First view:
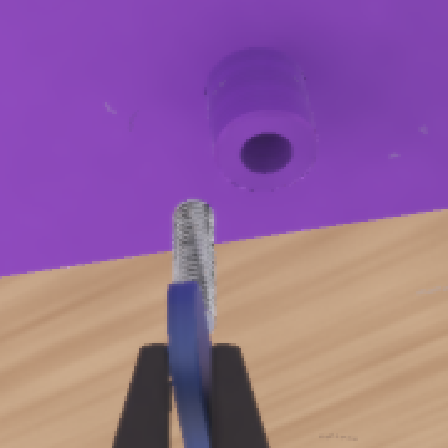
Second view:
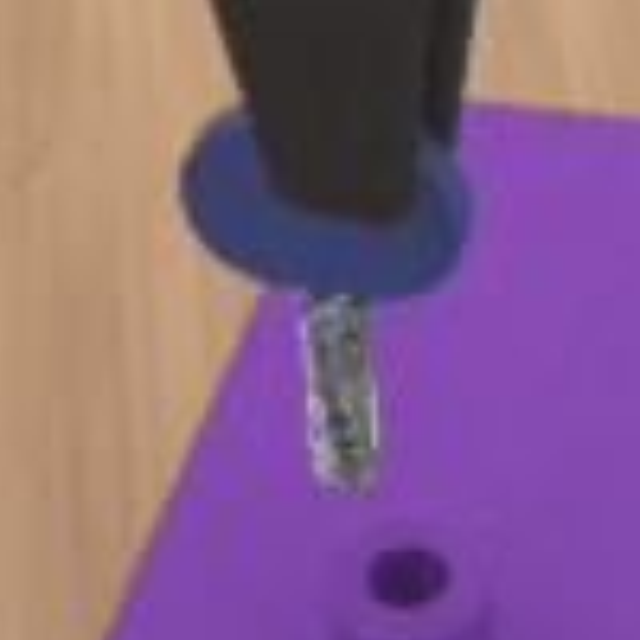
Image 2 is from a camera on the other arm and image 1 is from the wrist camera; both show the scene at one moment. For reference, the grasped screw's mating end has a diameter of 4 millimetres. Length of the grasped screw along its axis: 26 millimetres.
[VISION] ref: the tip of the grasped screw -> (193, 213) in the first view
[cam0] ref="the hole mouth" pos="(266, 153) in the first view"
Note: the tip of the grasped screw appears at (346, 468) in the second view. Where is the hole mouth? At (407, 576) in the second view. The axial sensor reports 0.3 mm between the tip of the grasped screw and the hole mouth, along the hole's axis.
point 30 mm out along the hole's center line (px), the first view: (312, 405)
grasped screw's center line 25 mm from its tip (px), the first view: (194, 420)
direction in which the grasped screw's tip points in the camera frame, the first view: [0.01, -0.52, 0.86]
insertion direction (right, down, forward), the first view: [-0.06, -0.52, 0.85]
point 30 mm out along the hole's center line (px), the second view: (359, 179)
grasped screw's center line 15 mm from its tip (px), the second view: (330, 272)
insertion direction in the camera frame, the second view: [-0.01, 0.73, 0.68]
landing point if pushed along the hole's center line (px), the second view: (347, 471)
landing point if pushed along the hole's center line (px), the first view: (193, 211)

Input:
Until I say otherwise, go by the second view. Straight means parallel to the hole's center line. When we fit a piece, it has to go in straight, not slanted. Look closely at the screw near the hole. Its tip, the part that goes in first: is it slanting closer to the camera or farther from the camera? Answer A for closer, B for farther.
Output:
A

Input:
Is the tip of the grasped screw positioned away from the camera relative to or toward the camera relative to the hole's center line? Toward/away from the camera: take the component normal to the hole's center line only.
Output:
away

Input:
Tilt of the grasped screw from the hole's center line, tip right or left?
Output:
left

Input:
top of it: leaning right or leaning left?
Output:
right

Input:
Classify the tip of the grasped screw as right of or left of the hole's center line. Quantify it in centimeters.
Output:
left, 0.28 cm

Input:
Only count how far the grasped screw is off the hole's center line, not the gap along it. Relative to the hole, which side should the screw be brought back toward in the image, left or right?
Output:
Right

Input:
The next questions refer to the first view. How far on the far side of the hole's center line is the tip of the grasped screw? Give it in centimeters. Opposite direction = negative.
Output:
0.60
